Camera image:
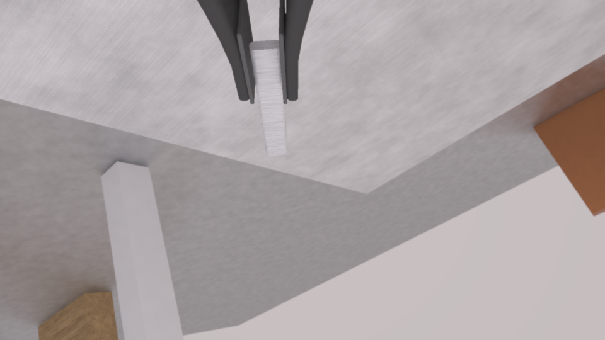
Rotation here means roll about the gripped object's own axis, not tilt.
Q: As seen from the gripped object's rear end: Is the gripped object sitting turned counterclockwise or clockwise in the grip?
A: Counterclockwise
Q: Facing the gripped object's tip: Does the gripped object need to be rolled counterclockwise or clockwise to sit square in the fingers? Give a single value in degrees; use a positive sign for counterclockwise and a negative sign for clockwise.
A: 5
